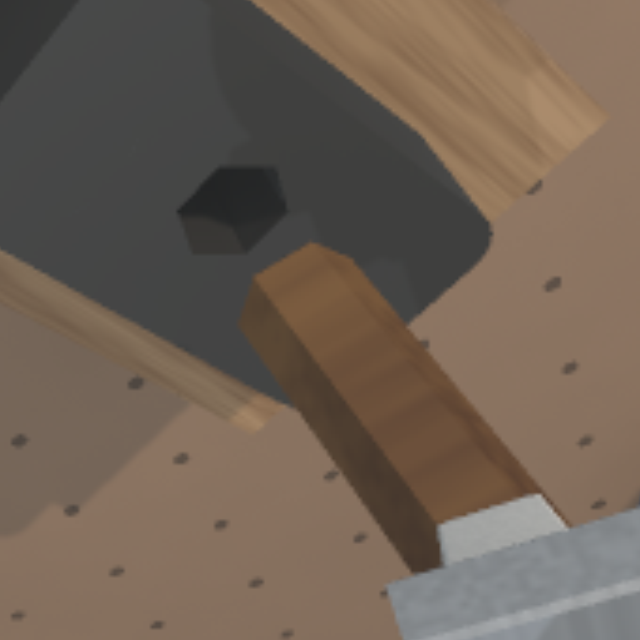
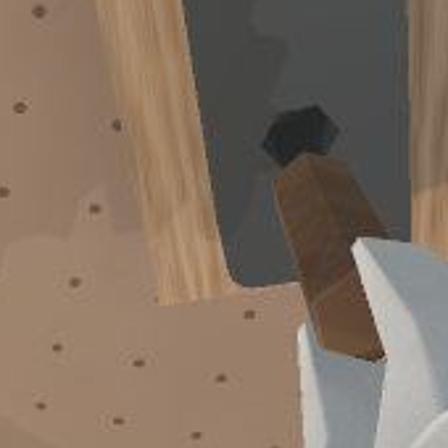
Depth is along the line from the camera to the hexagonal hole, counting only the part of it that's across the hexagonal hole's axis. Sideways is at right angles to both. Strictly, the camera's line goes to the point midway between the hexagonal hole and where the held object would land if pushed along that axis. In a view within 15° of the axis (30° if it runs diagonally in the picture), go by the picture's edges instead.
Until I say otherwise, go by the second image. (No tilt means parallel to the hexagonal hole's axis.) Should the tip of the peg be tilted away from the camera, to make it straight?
No
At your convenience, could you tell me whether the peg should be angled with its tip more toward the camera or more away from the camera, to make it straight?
Toward
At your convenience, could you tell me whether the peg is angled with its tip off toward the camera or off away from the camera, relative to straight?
Away
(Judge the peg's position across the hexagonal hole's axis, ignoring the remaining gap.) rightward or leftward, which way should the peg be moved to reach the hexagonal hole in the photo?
rightward
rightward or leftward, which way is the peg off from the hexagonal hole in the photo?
leftward
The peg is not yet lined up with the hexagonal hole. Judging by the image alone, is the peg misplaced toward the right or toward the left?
Toward the left
